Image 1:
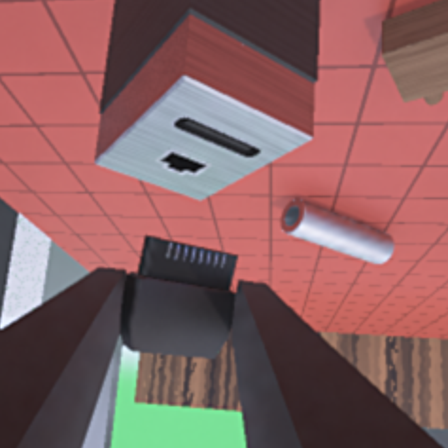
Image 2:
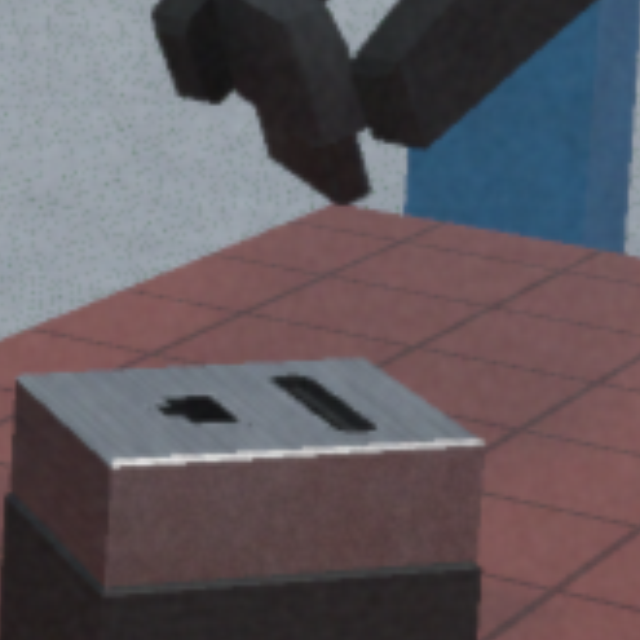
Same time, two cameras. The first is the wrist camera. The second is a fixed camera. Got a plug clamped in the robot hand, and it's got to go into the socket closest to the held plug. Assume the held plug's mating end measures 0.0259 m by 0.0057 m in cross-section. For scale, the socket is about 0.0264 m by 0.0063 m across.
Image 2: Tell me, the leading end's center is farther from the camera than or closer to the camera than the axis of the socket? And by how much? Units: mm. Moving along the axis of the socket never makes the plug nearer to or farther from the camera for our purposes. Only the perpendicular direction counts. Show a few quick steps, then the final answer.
Image 2: leading end at (319, 174), socket at (322, 403)
Image 1: leading end at (193, 245), socket at (218, 138)
Let g be the gap along the axis, d the offset away from image 2's camera, and s the offset to the right in image 2
s ≈ -2.4 mm
In image 2 it looks 30.6 mm out along the axis: 0.96 g + 0.28 d = 30.6
In image 1 it looks 25.6 mm out along the axis: 0.86 g - 0.42 d - 0.28 s = 25.6
Solving: g = 30.8 mm, d = 3.7 mm
Final answer: 3.7 mm farther
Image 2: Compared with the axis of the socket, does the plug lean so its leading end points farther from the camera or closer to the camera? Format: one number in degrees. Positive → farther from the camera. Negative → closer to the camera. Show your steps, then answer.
If it were straight, the plug would be seen about 77° from end-on
It's seen about 66° from end-on
Its tail end leans 77 - 66 = 11° closer to the camera, so its leading end points farther from the camera
Final answer: 11
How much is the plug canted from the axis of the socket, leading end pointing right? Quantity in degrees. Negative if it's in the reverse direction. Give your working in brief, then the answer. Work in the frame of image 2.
Leading end at (319, 174)
20 mm back along its center line: (282, 42)
If it were straight, that would be at (328, 29)
The difference has a component of 44.8 px left
At about 7.39 px/mm, that's 44.8 / 7.39 = 6.1 mm
Its tail end leans asin(6.1 / 20) = 18° that way, so its leading end points right
Final answer: 18
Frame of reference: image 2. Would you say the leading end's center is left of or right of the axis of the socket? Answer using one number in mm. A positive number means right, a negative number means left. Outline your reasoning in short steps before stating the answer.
Leading end at (319, 174), socket at (322, 403)
Gap along the axis ≈ 30.8 mm
Pushed straight in, it lands at (306, 393)
Its miss has a component of 17.4 px left
Scale that way ≈ 7.32 px/mm
Offset = 17.4 / 7.32 = 2.4 mm
Final answer: -2.4
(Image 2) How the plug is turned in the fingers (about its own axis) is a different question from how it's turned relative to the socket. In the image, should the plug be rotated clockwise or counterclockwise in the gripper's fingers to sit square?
counterclockwise
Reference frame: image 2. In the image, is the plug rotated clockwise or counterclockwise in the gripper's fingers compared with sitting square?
clockwise
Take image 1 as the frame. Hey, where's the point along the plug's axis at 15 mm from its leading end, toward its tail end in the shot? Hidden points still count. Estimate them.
(180, 303)
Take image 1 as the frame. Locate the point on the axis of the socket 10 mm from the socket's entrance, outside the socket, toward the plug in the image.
(216, 173)
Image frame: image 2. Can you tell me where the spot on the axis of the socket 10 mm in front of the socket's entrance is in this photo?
(327, 331)
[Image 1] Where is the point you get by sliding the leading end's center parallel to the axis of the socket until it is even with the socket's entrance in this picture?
(203, 133)
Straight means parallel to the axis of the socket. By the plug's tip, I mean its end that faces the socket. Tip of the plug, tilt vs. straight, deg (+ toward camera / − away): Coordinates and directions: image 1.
20°
